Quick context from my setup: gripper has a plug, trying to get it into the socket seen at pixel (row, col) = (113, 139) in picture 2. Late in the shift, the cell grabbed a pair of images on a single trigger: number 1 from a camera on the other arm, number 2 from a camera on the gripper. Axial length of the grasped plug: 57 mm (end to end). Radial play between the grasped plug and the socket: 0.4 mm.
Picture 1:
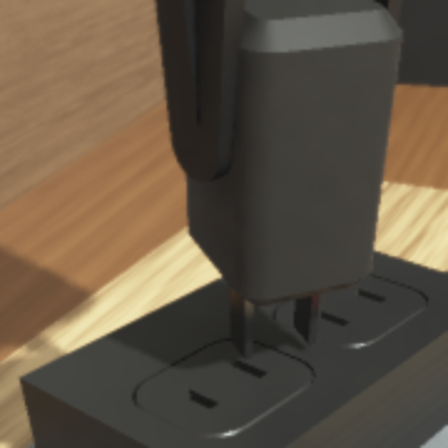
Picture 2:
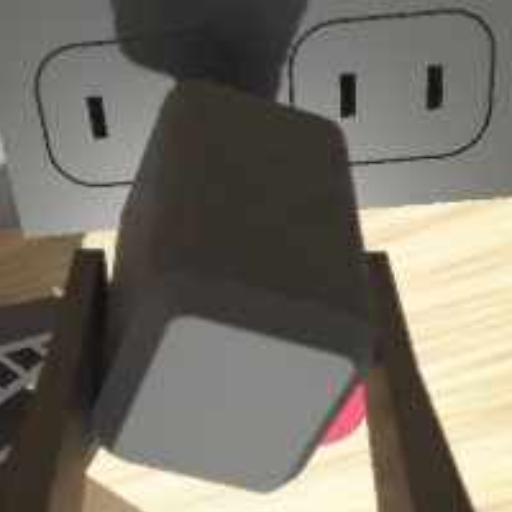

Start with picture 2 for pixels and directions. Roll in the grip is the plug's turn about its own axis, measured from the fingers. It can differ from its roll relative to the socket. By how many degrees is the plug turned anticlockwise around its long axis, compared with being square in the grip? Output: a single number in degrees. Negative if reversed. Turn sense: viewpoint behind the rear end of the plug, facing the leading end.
-20
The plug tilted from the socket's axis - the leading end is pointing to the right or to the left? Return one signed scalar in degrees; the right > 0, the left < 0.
1
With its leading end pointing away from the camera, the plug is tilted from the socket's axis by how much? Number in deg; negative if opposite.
-6
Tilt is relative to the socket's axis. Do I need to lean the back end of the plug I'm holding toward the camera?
Yes.
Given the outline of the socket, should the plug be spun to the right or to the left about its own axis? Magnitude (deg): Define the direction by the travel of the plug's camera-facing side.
left, 25°
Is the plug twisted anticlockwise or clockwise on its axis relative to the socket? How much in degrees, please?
clockwise, 25°
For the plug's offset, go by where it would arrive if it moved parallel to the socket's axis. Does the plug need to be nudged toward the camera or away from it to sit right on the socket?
Away from it
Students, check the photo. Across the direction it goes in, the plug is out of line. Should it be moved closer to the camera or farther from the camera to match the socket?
Farther
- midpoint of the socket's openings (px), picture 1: [224, 383]
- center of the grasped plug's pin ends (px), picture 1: [273, 343]
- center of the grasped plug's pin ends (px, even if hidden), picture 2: [229, 110]
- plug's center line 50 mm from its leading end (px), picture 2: [228, 362]
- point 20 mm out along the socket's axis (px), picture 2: [131, 181]
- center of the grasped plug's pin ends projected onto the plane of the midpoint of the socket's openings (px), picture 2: [229, 104]
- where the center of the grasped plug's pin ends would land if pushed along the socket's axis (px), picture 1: [273, 353]
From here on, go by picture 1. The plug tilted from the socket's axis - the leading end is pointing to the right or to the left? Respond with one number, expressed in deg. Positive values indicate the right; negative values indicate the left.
-3
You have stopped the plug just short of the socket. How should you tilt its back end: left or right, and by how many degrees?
Left, 3°
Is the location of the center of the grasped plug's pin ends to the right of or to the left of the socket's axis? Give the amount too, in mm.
right, 8.8 mm
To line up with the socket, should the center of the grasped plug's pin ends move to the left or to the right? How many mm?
left, 8.8 mm
